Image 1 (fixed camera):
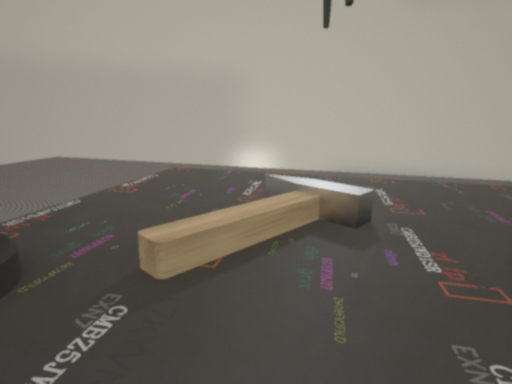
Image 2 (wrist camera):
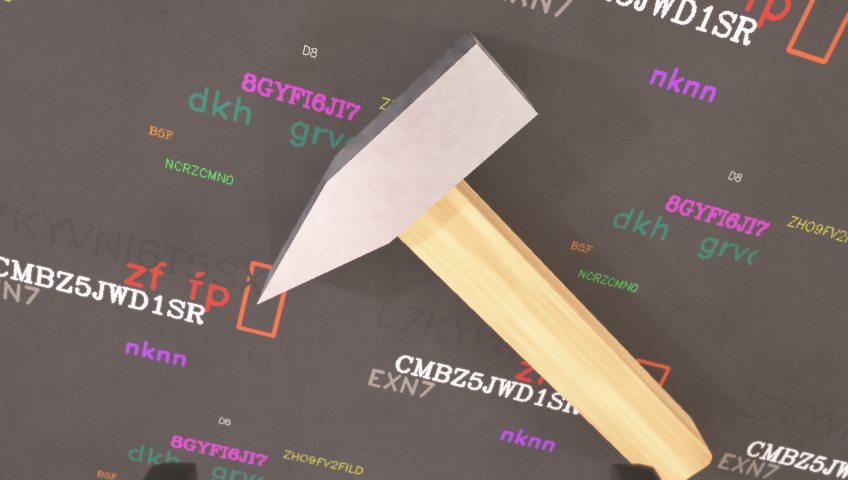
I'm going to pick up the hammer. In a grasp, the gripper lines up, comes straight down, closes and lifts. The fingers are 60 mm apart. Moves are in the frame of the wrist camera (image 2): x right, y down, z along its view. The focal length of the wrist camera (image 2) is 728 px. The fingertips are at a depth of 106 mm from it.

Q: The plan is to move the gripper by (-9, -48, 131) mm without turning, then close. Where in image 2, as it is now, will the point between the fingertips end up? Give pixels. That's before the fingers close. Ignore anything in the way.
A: (386, 198)

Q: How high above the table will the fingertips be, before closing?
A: 35 mm

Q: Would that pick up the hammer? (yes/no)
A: no

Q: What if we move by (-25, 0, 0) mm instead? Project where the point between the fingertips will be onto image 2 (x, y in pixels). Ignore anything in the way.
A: (231, 473)

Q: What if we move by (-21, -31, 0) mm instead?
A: (259, 264)
